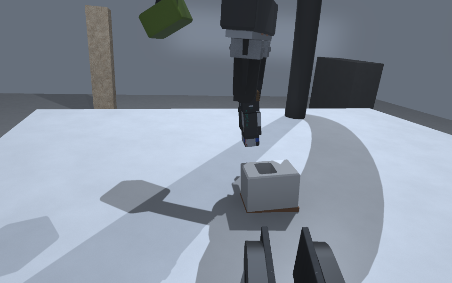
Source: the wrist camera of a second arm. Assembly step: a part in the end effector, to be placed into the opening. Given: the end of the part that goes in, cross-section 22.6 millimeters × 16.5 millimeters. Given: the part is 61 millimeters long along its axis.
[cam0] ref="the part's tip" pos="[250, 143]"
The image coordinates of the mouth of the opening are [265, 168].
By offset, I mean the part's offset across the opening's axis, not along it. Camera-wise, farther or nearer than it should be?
Farther
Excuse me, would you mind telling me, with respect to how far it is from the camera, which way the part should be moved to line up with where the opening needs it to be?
Nearer the camera
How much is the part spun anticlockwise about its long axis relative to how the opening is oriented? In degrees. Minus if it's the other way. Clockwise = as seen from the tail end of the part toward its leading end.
-1
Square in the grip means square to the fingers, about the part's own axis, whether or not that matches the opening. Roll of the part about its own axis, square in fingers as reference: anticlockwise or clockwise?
Anticlockwise
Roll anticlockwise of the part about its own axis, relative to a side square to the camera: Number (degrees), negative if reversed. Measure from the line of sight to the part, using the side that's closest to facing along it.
11
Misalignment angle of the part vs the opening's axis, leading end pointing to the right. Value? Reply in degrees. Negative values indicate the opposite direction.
3
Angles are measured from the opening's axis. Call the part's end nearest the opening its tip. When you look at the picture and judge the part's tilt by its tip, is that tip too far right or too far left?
The tip is too far right.
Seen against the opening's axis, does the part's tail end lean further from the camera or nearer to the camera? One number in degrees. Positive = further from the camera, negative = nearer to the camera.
-1
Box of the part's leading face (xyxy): [242, 139, 259, 147]
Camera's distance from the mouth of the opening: 27.7 cm
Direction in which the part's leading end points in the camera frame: [0.07, 0.93, 0.35]
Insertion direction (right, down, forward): [0.02, 0.94, 0.34]
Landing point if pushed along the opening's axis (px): [250, 147]
